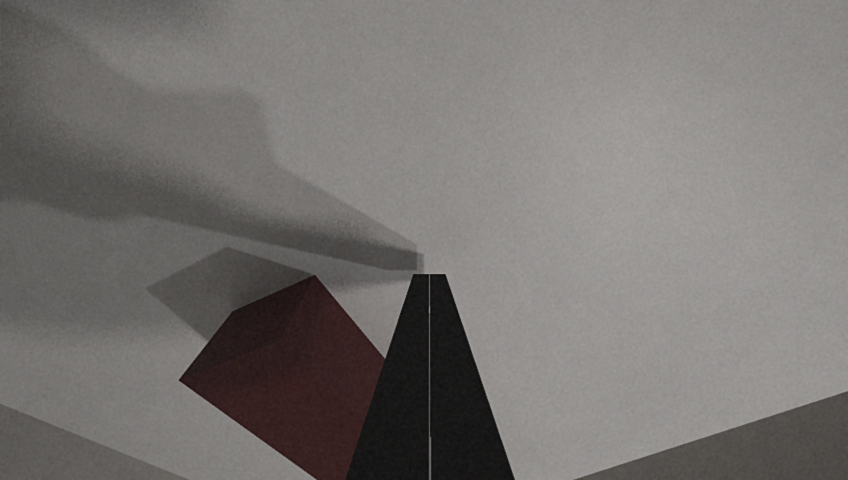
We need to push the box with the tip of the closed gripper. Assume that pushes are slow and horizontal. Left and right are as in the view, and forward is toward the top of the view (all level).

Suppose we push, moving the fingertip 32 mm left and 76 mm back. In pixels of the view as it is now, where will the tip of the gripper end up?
(365, 401)

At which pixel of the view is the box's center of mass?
(326, 393)

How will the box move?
It slides, and turns clockwise by about 25° (seen from above).
